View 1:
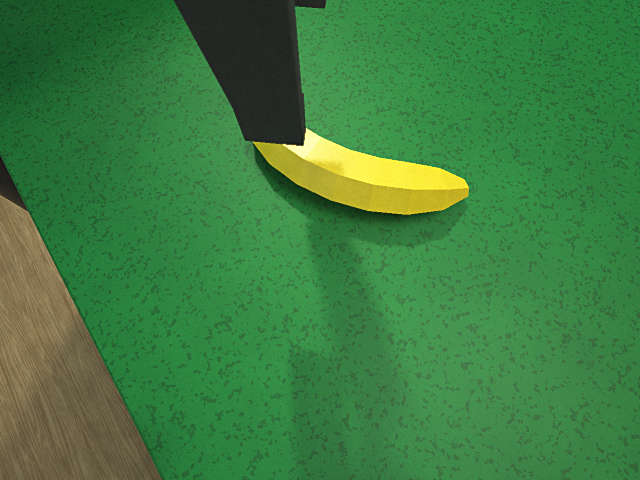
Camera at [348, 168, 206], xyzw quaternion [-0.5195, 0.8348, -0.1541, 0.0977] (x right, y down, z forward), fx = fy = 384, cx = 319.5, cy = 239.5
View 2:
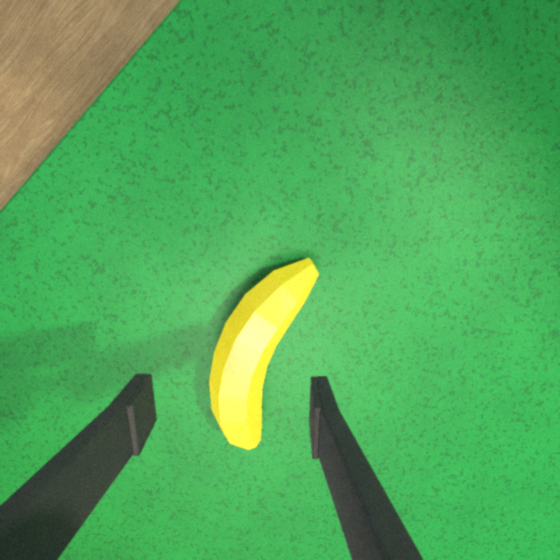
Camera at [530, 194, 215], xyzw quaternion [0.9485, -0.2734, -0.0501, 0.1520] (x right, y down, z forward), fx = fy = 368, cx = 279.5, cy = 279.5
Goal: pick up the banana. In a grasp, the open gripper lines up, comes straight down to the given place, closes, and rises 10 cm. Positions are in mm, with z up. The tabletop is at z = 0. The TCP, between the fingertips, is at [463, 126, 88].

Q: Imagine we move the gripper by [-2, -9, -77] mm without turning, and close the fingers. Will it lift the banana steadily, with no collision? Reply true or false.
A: true
